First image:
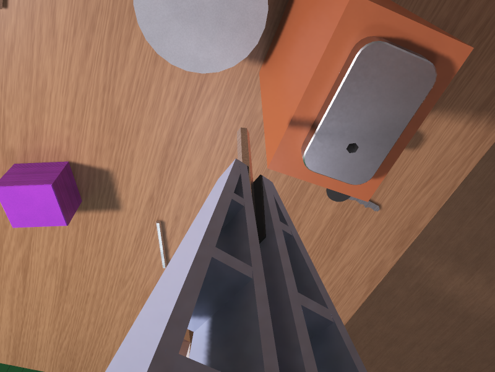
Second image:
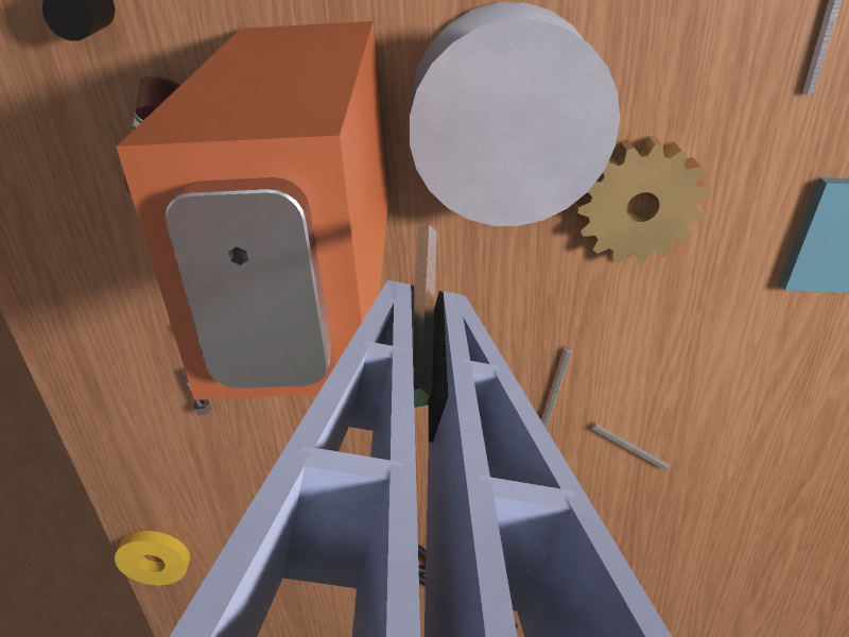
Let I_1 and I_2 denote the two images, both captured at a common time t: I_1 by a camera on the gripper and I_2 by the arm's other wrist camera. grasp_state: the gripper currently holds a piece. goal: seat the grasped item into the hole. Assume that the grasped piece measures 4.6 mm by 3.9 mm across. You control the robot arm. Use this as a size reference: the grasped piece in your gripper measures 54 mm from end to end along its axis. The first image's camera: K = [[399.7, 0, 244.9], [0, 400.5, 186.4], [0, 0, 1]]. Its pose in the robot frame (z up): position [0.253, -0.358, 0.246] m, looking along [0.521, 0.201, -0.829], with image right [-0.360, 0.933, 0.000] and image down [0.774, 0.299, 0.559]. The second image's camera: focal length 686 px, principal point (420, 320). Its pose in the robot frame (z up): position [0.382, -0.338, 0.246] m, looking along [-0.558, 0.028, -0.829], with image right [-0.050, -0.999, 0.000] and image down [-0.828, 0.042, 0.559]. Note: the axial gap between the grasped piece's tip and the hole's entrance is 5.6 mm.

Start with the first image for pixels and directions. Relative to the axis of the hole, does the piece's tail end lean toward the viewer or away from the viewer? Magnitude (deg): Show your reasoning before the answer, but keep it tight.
If it were straight, the piece would be seen about 26° from end-on
It's seen about 27° from end-on
Its tail end leans 27 - 26 = 1° away from the viewer, so its tip points toward the viewer
=> 1° away

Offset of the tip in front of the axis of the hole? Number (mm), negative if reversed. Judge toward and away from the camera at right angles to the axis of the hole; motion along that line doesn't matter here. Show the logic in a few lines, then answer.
The first image: tip at (243, 132), hole at (352, 148)
The second image: tip at (426, 233), hole at (238, 256)
Let g be the gap along the axis, d the offset away from the first image's camera, and s the offset to the right in the first image
s ≈ -38.4 mm
In the first image it looks -22.0 mm out along the axis: 0.53 g + 0.83 d + 0.19 s = -22.0
In the second image it looks -21.2 mm out along the axis: 0.53 g - 0.3 d + 0.79 s = -21.2
Solving: g = 5.3 mm, d = -21.1 mm
=> +21.1

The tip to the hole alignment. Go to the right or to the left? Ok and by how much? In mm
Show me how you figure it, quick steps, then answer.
Tip at (243, 132), hole at (352, 148)
Gap along the axis ≈ 5.6 mm
Pushed straight in, it lands at (243, 125)
Its miss has a component of 101.0 px to the left
Scale that way ≈ 2.63 px/mm
Offset = 101.0 / 2.63 = 38.4 mm
=> 38.4 mm right

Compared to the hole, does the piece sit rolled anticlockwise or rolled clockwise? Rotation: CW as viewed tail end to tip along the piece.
clockwise

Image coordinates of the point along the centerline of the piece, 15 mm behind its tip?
(244, 152)

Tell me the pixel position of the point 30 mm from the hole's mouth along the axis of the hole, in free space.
(372, 191)

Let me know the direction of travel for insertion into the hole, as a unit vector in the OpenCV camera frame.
[0.00, -0.56, 0.83]

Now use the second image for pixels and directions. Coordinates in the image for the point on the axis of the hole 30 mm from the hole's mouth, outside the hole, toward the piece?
(204, 331)

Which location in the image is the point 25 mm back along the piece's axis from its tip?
(423, 294)

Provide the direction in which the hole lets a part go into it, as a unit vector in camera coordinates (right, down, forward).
[0.00, -0.56, 0.83]

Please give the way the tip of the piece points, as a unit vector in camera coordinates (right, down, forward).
[0.03, -0.56, 0.83]

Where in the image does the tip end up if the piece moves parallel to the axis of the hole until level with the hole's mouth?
(426, 221)
